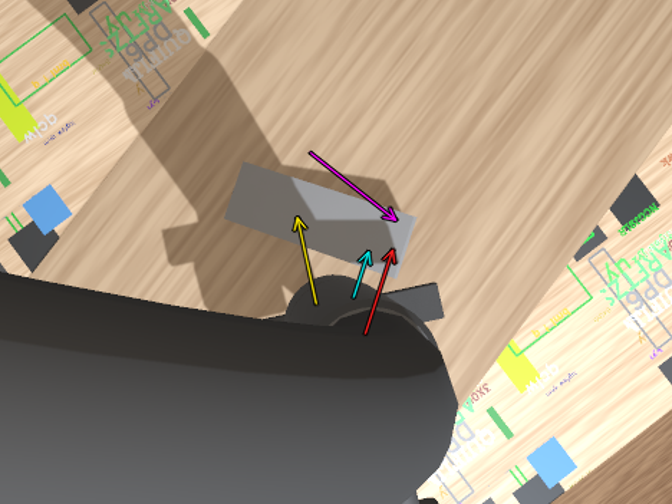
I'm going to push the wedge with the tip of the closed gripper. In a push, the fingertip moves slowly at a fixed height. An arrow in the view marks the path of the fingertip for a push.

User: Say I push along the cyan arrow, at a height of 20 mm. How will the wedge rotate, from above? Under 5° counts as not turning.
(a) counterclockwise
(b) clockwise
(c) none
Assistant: a
